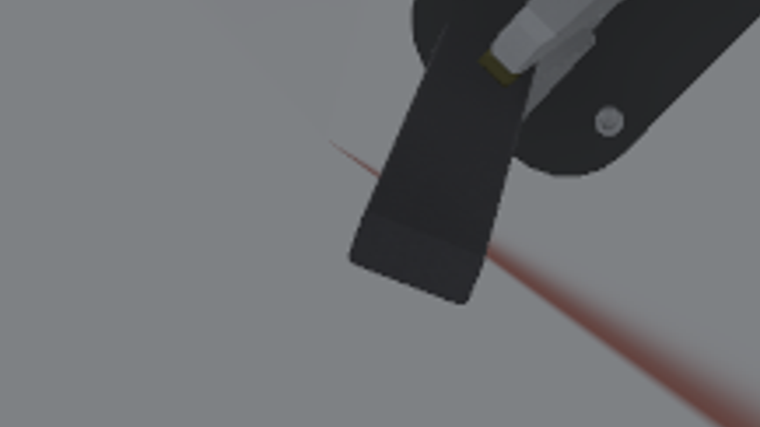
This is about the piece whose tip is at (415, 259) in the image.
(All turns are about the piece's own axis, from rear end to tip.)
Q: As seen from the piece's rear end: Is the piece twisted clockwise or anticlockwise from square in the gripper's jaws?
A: clockwise
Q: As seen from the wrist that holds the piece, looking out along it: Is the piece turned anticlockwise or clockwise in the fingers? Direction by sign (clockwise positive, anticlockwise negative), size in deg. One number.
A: 19.5
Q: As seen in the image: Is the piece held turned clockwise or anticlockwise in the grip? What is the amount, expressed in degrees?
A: 19.5 degrees anticlockwise
